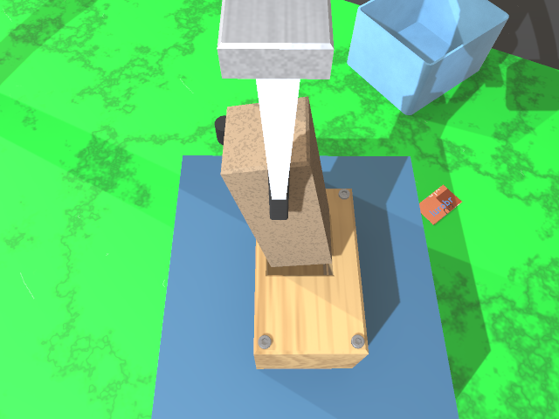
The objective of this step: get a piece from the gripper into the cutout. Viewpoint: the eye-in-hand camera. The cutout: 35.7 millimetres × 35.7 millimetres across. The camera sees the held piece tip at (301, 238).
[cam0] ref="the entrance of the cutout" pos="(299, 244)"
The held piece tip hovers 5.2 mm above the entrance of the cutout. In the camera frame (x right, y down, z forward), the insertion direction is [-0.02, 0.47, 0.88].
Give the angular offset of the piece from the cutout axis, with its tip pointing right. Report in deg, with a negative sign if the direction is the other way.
12

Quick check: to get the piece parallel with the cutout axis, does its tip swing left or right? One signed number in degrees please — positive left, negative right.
12

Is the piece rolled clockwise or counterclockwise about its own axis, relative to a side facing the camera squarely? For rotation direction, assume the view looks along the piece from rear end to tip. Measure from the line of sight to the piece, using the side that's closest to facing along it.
Clockwise
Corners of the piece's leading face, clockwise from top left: (274, 216), (327, 212), (329, 262), (273, 265)
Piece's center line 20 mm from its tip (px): (295, 221)
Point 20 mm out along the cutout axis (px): (301, 228)
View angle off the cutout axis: 24 degrees
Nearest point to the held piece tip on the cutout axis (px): (300, 240)
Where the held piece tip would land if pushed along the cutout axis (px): (300, 242)
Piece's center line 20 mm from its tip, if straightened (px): (303, 222)
